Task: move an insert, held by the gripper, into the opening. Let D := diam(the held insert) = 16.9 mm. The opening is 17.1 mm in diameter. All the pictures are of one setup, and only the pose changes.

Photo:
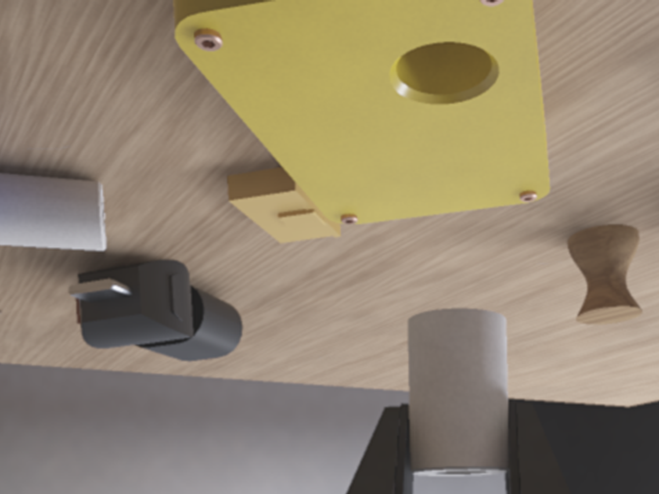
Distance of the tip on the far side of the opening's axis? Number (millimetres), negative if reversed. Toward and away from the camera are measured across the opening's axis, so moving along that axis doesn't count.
-4
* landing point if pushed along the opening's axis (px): (438, 64)

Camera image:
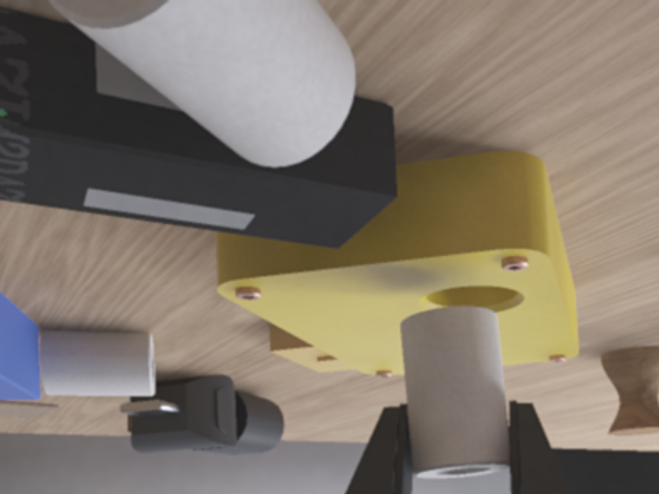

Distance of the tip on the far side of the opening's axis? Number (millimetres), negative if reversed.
-10
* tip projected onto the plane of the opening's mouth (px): (446, 286)
